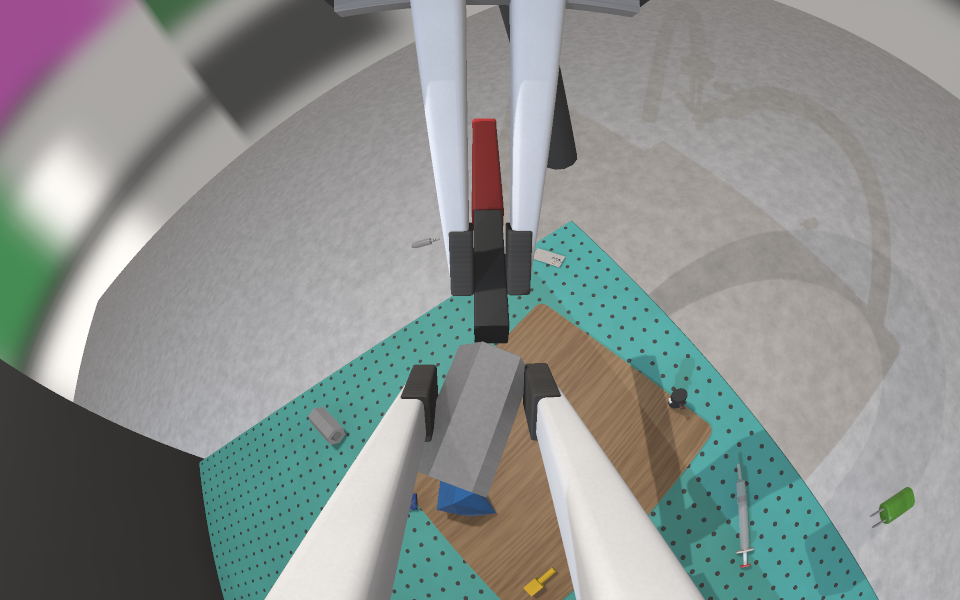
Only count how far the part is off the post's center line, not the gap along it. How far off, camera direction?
4.8 mm too far from the camera.
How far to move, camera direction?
4.8 mm toward the camera.
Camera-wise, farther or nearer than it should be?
Farther
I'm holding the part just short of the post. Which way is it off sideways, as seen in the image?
Right.
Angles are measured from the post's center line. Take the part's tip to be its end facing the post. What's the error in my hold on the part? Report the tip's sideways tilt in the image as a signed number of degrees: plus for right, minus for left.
21°
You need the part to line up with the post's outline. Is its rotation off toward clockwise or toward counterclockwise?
It's off toward counterclockwise.
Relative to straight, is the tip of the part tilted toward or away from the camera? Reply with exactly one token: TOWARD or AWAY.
TOWARD
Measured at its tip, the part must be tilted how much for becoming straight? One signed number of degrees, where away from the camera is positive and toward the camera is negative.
+6°
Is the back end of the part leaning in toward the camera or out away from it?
away
